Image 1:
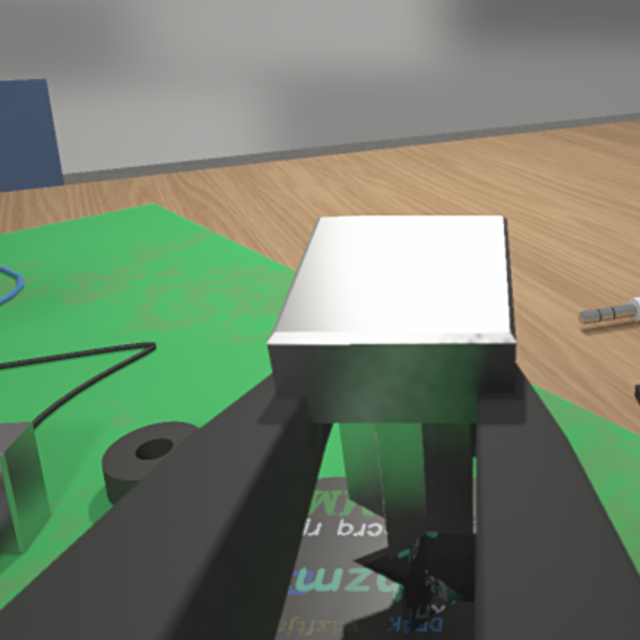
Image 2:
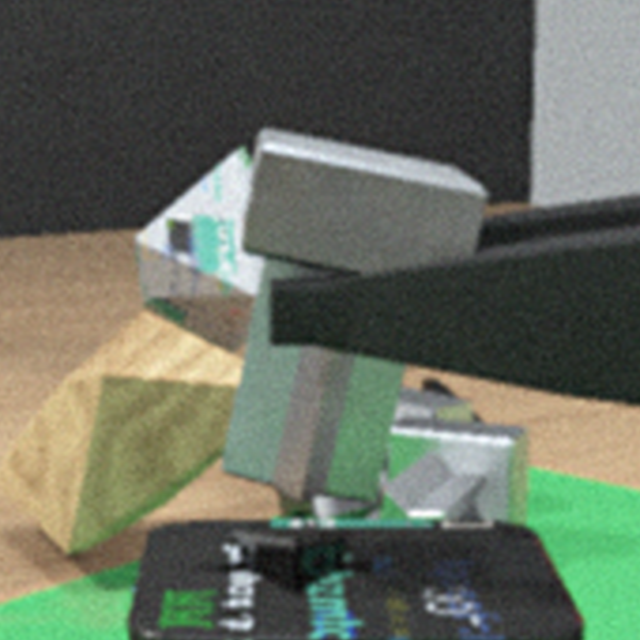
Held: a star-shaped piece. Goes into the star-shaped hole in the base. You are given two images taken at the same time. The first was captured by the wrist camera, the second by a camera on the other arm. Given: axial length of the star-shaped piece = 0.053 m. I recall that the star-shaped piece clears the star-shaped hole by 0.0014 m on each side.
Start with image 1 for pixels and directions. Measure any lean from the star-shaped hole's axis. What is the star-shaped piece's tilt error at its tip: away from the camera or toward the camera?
The tip is off by 12° away from the camera.

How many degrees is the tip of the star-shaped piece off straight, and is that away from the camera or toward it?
12°, away from the camera

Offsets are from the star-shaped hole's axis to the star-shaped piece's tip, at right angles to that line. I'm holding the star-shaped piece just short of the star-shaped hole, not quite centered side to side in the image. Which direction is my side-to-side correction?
Rightward.
